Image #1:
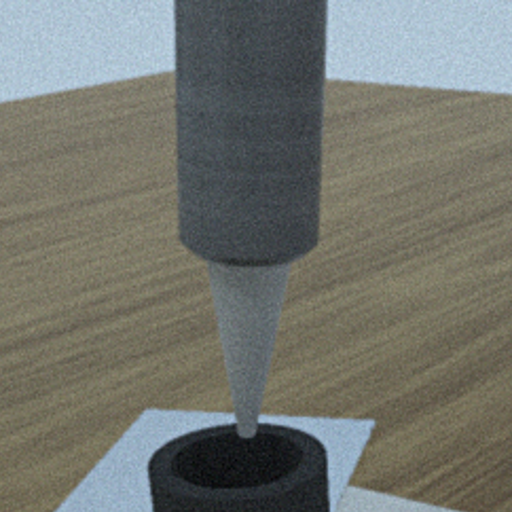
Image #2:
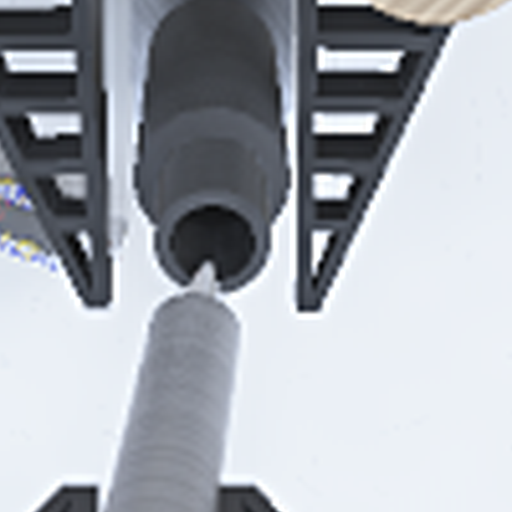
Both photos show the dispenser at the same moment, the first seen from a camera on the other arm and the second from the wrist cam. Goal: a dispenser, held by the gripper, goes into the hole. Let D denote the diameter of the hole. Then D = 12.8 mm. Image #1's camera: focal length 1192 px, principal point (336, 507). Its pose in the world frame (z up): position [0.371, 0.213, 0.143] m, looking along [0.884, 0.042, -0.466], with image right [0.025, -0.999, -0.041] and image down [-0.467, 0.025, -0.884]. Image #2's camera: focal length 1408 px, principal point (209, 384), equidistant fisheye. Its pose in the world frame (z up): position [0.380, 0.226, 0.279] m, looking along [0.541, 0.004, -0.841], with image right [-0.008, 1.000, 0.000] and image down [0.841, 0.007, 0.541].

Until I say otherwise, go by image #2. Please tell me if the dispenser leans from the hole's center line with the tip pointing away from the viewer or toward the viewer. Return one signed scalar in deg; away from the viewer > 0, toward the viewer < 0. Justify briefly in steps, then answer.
If it were straight, the dispenser would be seen about 28° from end-on
It's seen about 28° from end-on
Its back end leans 28 - 28 = 0°
Answer: 0
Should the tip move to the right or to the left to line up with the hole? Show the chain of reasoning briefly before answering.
Tip at (207, 267), hole at (212, 244)
Gap along the axis ≈ 1.1 mm
Pushed straight in, it lands at (207, 263)
Its miss has a component of 4.8 px to the left
Scale that way ≈ 6.75 px/mm
Offset = 4.8 / 6.75 = 0.7 mm
Answer: Right
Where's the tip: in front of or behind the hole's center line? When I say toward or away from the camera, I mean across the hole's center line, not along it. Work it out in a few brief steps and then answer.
Image #2: tip at (207, 267), hole at (212, 244)
Image #1: tip at (246, 434), hole at (237, 459)
Let g be the gap along the axis, d the offset away from image #2's camera, and s the offset to the right in image #2
s ≈ -0.7 mm
In image #2 it looks 3.4 mm out along the axis: 0.45 g + 0.89 d = 3.4
In image #1 it looks 2.4 mm out along the axis: 0.91 g + 0.42 d + 0.05 s = 2.4
Solving: g = 1.2 mm, d = 3.2 mm
Answer: Behind
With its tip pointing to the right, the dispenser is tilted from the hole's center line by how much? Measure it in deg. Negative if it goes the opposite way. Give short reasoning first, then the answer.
Tip at (207, 267)
50 mm back along its center line: (170, 462)
If it were straight, that would be at (207, 466)
The difference has a component of 36.6 px to the left
At about 8.48 px/mm, that's 36.6 / 8.48 = 4.3 mm
Its back end leans asin(4.3 / 50) = 5° that way, so its tip points to the right
Answer: +5
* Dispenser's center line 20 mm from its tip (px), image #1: (248, 234)
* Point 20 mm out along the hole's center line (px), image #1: (219, 255)
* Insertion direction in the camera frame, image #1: [0.04, 0.88, 0.47]
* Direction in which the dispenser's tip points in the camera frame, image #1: [-0.04, 0.88, 0.48]
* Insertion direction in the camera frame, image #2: [0.00, -0.54, 0.84]
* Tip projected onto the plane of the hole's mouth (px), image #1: (247, 444)
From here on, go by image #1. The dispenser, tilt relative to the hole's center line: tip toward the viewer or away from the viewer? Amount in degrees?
1° away
